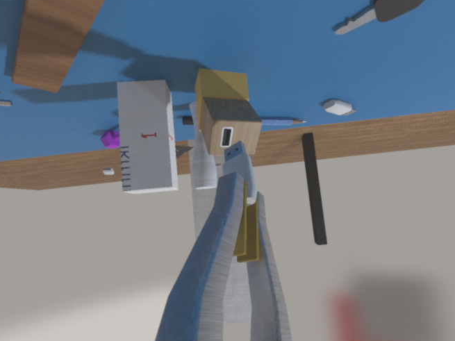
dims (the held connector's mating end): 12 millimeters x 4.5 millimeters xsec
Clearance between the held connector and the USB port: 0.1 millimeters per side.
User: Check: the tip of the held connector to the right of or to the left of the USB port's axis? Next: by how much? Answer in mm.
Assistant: Right, 2 mm

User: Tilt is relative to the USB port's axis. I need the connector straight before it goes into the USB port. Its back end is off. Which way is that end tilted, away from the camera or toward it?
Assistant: Away from the camera.

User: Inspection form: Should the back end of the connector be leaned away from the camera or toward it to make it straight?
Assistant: The back end should be leaned 3° toward the camera.

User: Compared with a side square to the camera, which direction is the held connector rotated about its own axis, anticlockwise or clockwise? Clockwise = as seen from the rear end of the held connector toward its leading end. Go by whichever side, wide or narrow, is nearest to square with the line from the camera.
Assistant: Anticlockwise

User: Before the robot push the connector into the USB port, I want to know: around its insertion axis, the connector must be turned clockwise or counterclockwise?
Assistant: Counterclockwise

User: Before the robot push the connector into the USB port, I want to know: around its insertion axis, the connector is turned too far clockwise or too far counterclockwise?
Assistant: Too far clockwise

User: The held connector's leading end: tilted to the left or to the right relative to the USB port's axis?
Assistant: Right

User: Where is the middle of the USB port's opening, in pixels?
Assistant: (226, 137)

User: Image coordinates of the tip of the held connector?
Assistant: (234, 147)

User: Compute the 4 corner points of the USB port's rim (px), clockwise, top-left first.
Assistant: (224, 128), (231, 128), (228, 145), (221, 145)

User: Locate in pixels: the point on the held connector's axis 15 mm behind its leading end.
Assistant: (236, 165)

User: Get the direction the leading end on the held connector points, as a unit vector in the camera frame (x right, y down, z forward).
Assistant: [-0.14, -0.76, 0.63]

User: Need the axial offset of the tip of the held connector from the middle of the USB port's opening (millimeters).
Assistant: 13 mm

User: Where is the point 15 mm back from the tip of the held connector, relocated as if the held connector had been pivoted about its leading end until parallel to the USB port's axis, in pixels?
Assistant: (241, 162)

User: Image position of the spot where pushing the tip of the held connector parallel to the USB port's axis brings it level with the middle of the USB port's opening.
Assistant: (228, 135)
